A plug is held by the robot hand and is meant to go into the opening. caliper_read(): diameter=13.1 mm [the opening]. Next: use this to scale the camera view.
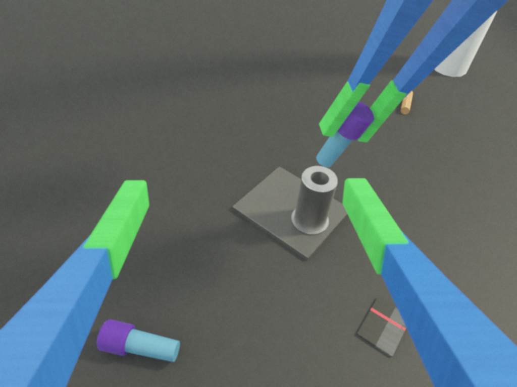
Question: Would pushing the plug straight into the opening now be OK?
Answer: No. Swing the plug's top 18° left, pivoting on its tip. Then guide it straight in.
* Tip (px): [324, 160]
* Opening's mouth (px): [319, 178]
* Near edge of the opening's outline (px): [318, 184]
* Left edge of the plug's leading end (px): [316, 156]
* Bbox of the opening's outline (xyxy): [310, 171, 329, 185]
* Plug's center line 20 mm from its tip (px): [339, 140]
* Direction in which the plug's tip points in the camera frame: [-0.36, 0.58, 0.73]
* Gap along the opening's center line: 17 mm
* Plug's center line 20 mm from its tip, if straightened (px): [329, 137]
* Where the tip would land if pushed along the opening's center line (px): [320, 178]
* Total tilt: 18°
